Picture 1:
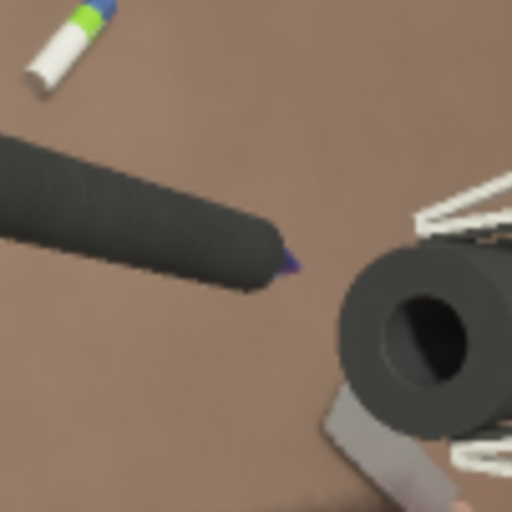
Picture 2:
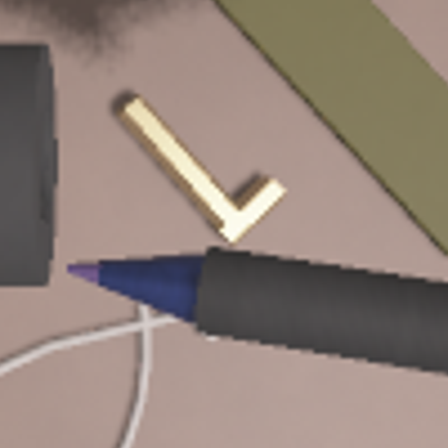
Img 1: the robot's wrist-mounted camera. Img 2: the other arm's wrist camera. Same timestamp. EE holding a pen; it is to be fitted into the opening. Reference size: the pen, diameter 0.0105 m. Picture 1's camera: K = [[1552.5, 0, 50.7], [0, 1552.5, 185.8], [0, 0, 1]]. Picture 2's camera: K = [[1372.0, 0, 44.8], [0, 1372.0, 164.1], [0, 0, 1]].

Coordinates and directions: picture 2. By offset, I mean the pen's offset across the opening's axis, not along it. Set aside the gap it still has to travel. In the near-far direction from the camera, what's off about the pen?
It's too far from the camera.
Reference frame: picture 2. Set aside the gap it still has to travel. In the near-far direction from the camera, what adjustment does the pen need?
Move it nearer the camera.
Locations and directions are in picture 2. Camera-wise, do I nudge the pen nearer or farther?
nearer
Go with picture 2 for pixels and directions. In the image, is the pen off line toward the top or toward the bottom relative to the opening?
Toward the bottom
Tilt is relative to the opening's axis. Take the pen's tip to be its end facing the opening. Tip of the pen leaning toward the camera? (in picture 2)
No
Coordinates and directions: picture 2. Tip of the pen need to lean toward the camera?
Yes
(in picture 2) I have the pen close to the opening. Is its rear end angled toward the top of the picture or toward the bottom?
Bottom
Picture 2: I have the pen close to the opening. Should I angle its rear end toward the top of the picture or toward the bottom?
Top
